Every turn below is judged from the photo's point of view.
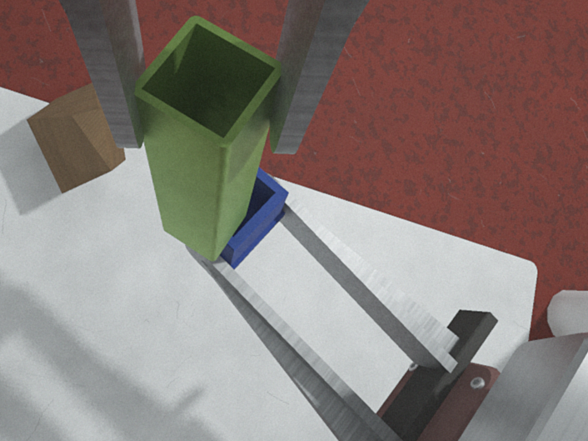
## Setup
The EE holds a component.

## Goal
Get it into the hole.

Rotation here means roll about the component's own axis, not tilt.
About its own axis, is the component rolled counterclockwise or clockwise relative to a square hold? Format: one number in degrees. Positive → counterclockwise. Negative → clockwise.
-32.0
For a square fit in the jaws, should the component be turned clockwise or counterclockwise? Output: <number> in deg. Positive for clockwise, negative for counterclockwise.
-32.0
